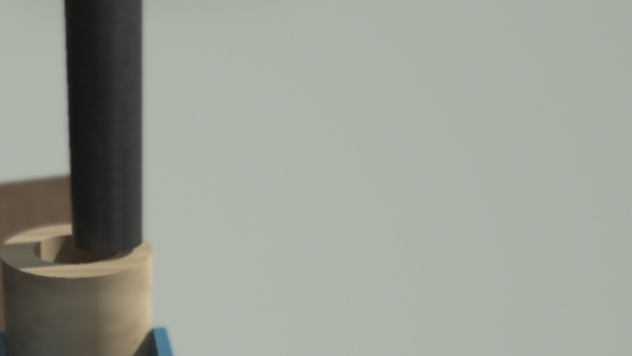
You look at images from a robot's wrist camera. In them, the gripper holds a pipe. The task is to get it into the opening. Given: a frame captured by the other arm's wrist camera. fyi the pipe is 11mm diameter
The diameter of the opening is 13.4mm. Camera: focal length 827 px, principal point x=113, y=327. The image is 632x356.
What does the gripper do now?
Tilt the pipe's rear end 3° toward the viewer, pivoting on its tip. Shift the pipe 4.9 mm to the left. Then slide it straight in.
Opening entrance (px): x=76, y=248
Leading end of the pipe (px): x=107, y=241
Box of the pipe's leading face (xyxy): [72, 231, 142, 252]
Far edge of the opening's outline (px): x=76, y=234
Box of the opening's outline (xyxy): [32, 234, 119, 264]
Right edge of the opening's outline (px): x=119, y=248
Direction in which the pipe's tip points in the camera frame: [0.01, 0.92, 0.40]
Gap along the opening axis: 1.1 mm
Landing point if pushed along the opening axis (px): x=107, y=247
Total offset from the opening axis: 4.9 mm
